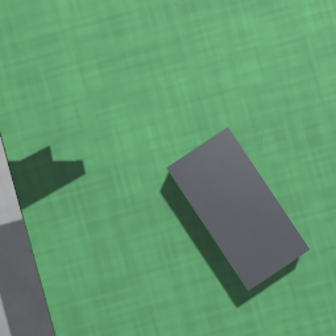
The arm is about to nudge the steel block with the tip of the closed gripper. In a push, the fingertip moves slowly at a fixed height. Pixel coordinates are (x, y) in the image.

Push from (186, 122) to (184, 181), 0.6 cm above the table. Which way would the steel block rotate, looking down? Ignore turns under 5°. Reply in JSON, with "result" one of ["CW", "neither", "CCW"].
{"result": "CCW"}

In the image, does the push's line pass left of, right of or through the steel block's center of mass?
Left of it

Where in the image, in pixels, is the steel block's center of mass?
(237, 206)
